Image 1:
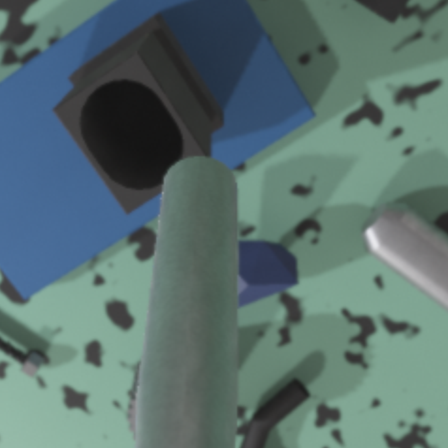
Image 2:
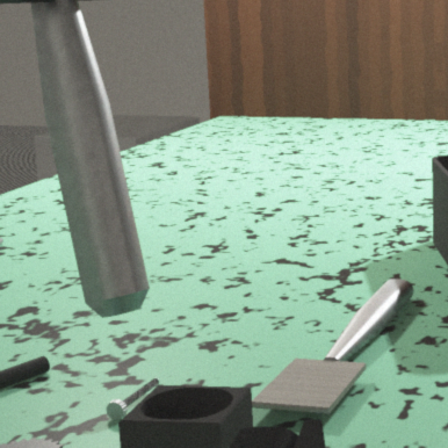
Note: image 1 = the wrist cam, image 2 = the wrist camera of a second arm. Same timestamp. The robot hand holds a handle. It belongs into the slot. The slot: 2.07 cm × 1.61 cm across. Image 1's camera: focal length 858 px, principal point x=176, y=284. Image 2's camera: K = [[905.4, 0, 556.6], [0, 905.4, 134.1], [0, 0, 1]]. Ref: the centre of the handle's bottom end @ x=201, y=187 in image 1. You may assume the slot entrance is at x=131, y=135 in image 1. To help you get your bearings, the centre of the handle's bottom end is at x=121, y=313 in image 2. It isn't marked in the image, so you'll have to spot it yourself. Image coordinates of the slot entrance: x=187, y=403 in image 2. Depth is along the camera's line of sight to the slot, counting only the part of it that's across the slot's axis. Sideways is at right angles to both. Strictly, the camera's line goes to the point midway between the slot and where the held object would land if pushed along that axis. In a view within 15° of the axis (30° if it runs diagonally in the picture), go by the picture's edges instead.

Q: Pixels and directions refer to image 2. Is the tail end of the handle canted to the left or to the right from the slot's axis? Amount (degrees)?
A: 7° left
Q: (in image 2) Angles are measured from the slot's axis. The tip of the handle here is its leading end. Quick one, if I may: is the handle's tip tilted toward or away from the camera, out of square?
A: Toward
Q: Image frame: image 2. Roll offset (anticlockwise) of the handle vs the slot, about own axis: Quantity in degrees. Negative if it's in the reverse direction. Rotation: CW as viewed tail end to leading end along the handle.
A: -33
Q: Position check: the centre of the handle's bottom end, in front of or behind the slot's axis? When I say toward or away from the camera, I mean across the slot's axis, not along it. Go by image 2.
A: In front
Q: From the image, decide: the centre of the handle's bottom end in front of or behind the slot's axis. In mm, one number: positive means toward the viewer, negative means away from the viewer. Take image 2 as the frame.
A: +4.1
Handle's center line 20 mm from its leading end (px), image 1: x=196, y=267
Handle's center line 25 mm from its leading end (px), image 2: x=97, y=203
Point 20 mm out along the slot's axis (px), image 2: x=182, y=322
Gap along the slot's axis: 25.7 mm
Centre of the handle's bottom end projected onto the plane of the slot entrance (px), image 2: x=129, y=420
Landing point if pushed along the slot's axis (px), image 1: x=203, y=150
